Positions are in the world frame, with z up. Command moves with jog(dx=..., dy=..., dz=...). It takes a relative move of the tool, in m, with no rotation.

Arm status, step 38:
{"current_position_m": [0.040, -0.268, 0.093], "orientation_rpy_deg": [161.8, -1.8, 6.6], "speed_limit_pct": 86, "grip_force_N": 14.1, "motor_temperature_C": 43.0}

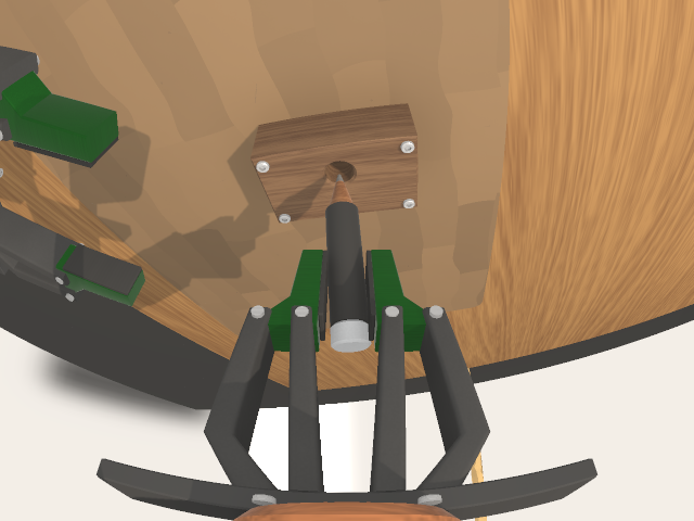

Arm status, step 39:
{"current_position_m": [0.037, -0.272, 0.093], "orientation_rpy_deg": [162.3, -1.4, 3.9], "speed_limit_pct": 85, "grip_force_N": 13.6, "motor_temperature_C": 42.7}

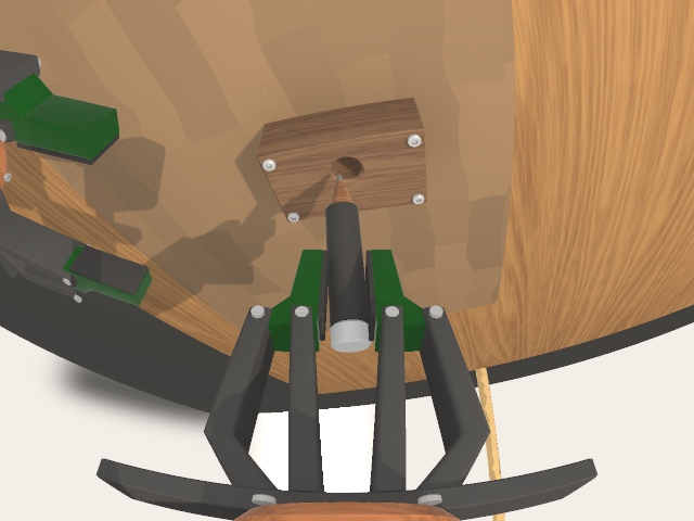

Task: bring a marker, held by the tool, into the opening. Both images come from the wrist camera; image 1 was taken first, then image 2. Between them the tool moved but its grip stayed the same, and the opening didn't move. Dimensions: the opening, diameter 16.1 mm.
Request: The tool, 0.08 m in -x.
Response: jog(dx=-0.080, dy=0.000, dz=0.000)
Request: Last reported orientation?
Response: [162.3, -1.4, 3.9]
